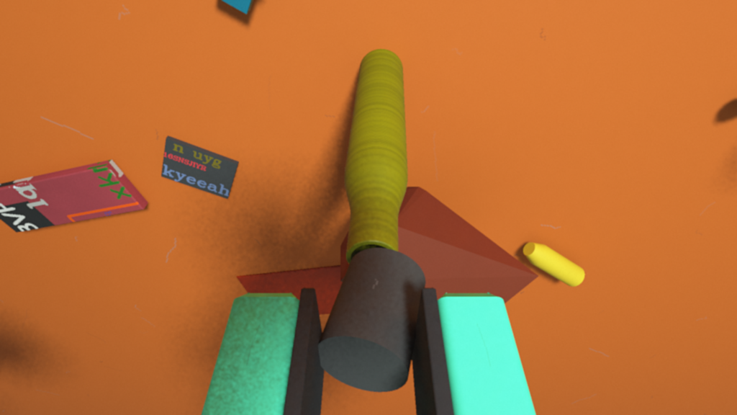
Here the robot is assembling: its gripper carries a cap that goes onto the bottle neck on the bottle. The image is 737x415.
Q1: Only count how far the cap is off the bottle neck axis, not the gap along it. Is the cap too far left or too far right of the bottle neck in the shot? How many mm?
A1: Right, 3.2 mm

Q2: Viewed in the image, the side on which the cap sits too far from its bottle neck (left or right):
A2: Right

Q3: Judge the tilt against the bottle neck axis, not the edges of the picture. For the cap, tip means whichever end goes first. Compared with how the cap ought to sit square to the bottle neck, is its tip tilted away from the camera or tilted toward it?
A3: Away from the camera

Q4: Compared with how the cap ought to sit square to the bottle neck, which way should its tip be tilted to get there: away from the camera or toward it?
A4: Toward it

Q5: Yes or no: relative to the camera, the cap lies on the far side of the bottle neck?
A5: Yes

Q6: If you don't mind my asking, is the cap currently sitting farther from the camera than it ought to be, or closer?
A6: farther

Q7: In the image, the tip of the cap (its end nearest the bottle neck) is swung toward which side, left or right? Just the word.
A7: right

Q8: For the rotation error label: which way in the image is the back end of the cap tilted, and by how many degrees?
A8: Left, 12°

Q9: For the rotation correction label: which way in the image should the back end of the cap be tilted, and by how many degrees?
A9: Right, 12°
